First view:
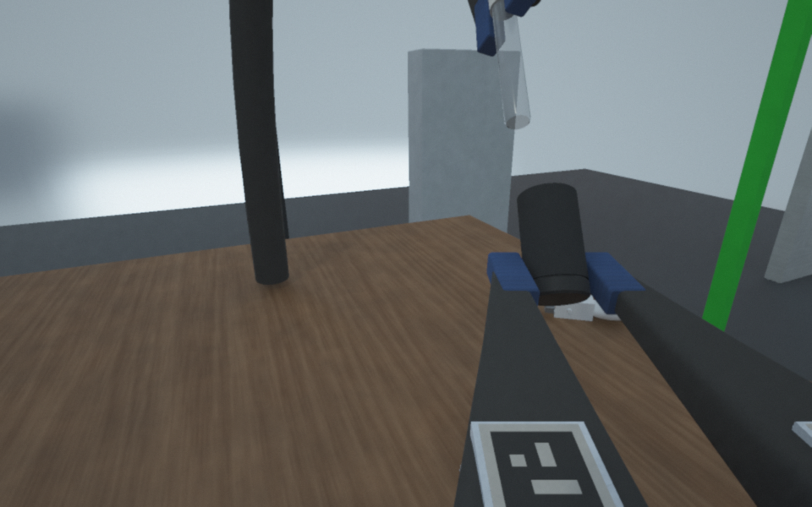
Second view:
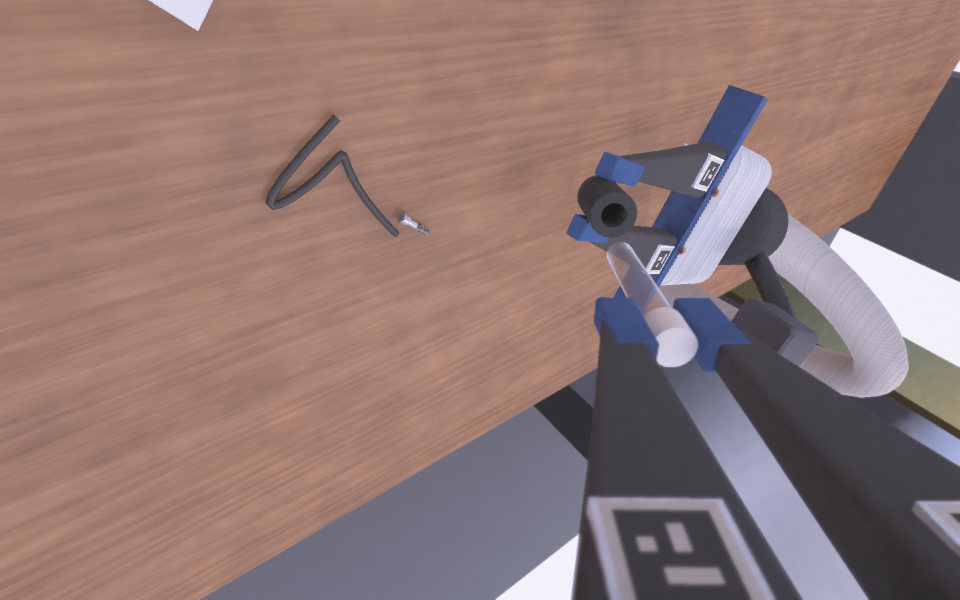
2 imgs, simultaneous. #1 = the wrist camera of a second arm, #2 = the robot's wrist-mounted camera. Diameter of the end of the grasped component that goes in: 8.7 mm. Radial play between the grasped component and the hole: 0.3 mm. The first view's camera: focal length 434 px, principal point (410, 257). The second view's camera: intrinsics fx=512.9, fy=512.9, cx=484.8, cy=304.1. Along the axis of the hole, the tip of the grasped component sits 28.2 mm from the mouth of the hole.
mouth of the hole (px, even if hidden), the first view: (546, 195)
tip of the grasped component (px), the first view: (517, 122)
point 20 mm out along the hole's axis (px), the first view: (539, 140)
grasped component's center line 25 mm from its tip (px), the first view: (510, 63)
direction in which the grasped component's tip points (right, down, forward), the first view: [0.02, 0.94, -0.33]
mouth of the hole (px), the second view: (613, 215)
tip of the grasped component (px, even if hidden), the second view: (619, 253)
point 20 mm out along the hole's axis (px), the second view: (626, 231)
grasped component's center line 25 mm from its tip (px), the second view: (636, 283)
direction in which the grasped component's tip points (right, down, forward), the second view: [0.03, -0.44, 0.90]
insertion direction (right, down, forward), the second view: [0.01, -0.43, 0.90]
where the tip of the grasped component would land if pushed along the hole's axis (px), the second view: (602, 228)
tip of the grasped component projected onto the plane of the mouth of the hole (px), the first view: (525, 198)
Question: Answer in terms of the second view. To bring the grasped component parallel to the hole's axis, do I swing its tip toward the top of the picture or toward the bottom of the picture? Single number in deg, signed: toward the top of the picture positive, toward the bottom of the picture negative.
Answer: -1.0
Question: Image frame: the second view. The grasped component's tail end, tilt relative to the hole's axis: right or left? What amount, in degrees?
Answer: 1.0° left
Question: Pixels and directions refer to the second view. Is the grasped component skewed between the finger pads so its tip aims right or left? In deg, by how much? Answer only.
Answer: 1.0° right
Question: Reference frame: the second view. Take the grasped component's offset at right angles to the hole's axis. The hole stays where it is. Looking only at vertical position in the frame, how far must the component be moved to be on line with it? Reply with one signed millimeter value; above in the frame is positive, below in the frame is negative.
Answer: +5.1 mm
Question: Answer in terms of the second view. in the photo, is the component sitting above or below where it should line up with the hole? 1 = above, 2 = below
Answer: 2
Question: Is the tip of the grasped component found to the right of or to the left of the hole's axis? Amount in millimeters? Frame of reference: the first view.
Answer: 6.3 mm left
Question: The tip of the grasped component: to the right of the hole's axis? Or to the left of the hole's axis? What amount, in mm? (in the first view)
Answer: 6.3 mm left
